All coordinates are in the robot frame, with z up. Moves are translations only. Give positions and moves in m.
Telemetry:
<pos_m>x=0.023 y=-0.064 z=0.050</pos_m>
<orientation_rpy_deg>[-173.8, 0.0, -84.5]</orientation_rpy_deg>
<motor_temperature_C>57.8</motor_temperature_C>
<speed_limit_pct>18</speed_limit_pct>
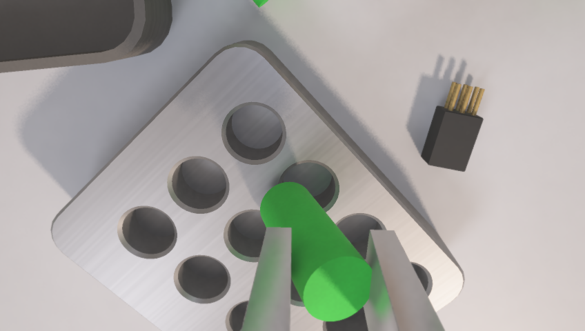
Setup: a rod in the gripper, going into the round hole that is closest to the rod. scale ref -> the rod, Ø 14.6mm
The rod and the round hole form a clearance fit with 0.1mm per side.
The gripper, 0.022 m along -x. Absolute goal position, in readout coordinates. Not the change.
x=0.001 y=-0.064 z=0.050
